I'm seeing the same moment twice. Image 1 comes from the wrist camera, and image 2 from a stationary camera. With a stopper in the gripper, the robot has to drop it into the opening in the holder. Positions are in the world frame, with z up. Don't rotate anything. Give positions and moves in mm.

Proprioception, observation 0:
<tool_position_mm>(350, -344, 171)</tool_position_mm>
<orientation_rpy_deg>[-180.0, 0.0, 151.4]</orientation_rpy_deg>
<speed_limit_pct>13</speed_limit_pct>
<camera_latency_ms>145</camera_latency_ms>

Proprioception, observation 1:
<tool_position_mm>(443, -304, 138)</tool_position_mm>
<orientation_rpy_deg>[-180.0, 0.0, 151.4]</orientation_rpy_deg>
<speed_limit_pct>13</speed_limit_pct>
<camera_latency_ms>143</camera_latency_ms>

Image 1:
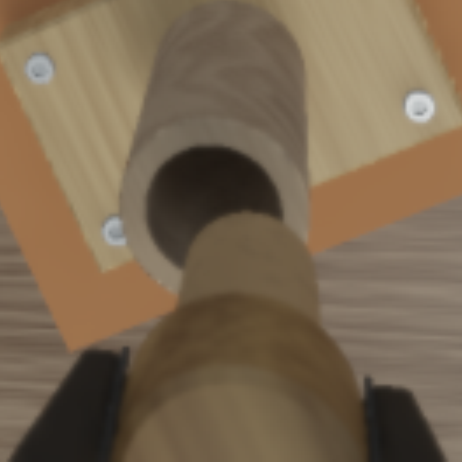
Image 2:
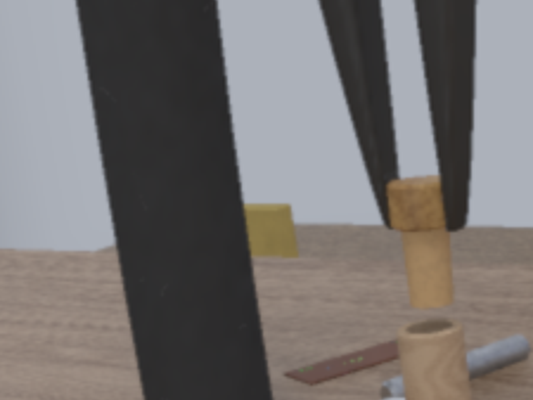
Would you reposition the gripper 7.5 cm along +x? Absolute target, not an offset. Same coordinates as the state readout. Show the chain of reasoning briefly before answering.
Now at (443, -304, 138)
Move by (75, 0, 0)
x: 443 + 75 = 518
y: -304 + 0 = -304
z: 138 + 0 = 138
Final answer: (518, -304, 138)
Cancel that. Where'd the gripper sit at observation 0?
(350, -344, 171)
